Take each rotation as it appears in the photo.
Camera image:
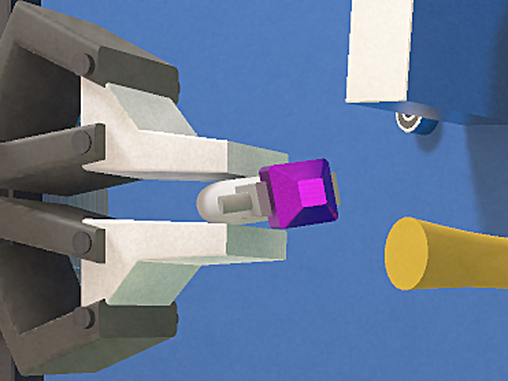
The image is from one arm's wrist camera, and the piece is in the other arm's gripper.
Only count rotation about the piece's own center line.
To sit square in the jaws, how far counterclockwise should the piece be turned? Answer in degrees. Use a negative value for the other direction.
-12.6
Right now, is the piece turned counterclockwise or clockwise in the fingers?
Counterclockwise
